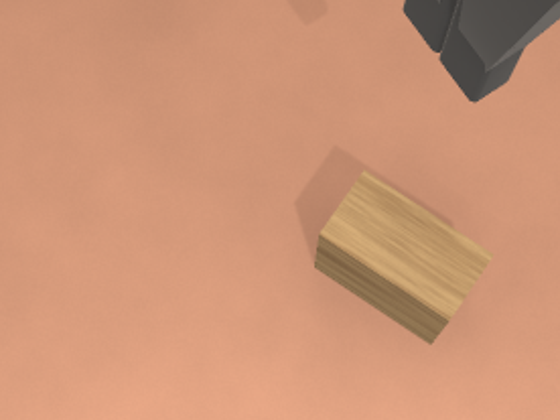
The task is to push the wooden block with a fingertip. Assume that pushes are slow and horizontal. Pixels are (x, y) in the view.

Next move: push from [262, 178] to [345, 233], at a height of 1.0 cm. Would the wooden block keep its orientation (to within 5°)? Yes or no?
Yes
